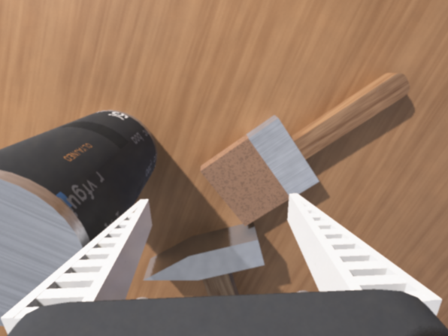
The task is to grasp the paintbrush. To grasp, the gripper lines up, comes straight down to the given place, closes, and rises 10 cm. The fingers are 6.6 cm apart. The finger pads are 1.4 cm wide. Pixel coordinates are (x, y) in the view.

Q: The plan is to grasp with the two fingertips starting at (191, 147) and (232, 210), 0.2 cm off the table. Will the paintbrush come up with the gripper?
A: No
